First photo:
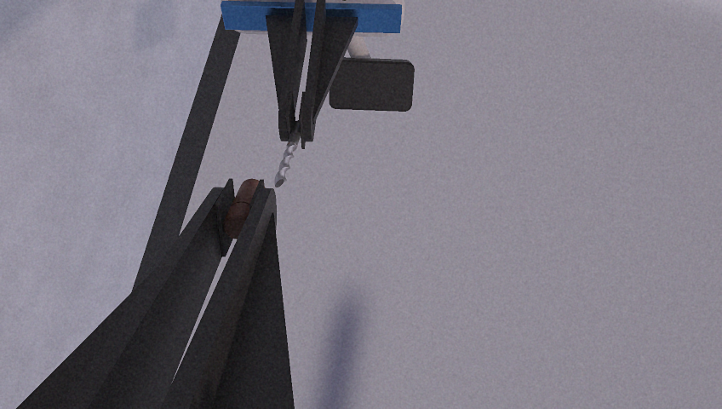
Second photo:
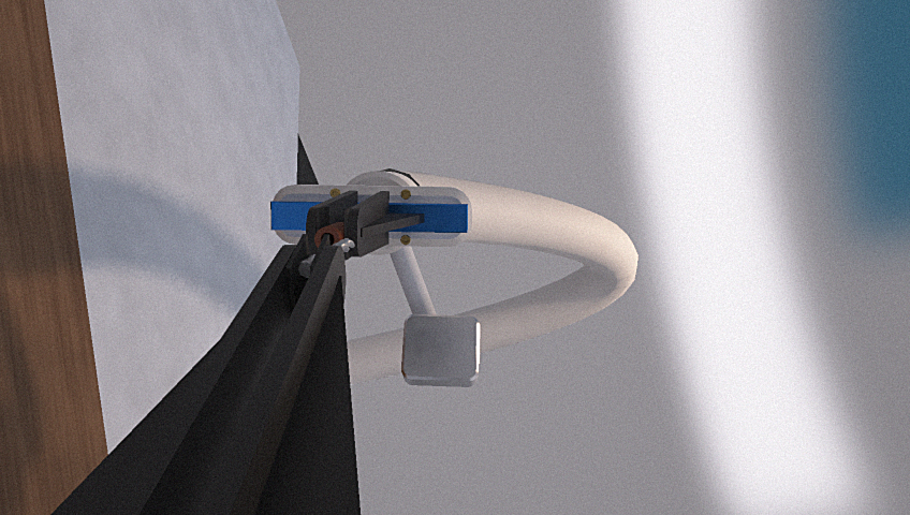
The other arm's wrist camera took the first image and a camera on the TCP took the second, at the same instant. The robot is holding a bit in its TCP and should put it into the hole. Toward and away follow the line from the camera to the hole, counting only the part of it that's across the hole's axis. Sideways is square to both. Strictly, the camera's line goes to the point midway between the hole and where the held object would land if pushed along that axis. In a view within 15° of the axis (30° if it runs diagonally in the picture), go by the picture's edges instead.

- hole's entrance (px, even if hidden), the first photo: (253, 190)
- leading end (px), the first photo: (279, 183)
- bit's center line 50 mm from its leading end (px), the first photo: (296, 131)
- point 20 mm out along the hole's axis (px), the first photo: (263, 165)
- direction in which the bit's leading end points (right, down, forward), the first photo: [0.00, 0.47, -0.88]
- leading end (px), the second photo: (349, 242)
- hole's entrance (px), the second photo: (327, 239)
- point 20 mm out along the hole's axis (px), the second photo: (313, 246)
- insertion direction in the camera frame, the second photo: [0.00, -0.12, 0.99]
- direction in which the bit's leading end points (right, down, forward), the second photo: [0.00, -0.12, 0.99]
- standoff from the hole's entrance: 4 mm
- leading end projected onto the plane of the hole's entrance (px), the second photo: (351, 241)
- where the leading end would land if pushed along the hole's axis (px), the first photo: (277, 189)

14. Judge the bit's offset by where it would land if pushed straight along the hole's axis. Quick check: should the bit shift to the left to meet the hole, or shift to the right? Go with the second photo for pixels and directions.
It should shift to the left.

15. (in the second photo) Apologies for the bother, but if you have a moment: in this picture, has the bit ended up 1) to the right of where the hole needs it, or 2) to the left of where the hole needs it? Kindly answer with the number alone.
1

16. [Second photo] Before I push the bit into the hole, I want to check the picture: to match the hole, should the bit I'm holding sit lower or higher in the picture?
higher

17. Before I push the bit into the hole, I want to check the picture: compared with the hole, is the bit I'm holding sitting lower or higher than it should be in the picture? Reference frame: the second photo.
lower
